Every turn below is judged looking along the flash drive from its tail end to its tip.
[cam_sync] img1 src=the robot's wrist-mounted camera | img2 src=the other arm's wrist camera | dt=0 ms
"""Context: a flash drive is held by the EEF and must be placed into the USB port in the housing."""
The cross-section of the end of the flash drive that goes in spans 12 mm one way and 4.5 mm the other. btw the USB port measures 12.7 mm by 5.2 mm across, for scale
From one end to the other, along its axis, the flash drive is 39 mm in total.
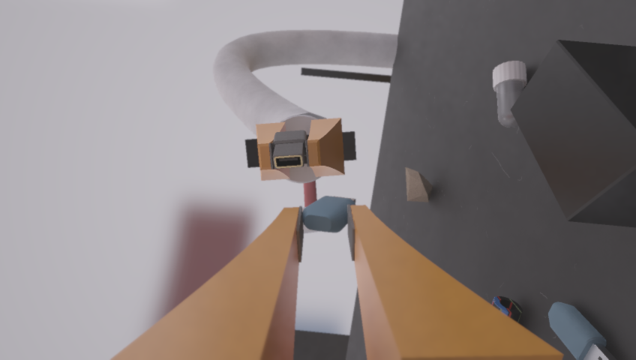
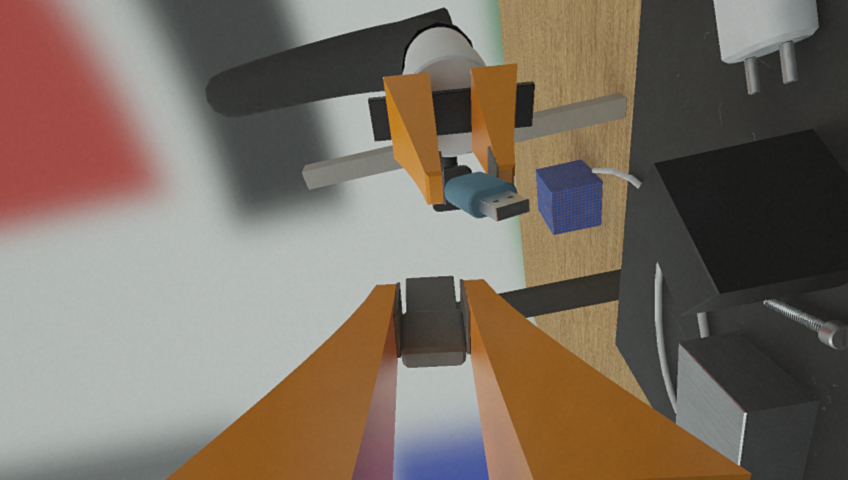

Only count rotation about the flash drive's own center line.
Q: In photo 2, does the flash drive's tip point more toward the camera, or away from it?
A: toward
